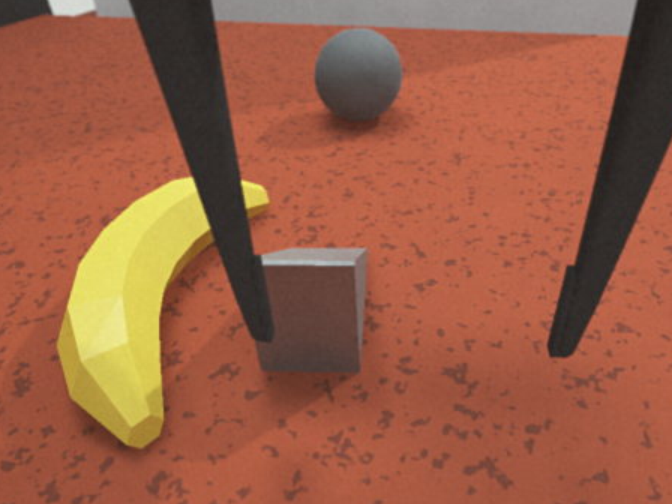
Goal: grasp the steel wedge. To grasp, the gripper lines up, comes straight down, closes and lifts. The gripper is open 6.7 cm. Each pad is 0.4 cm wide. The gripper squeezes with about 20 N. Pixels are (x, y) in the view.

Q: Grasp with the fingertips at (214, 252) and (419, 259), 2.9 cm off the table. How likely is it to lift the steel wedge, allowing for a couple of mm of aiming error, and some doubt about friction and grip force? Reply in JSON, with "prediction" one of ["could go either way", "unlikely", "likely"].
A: {"prediction": "could go either way"}
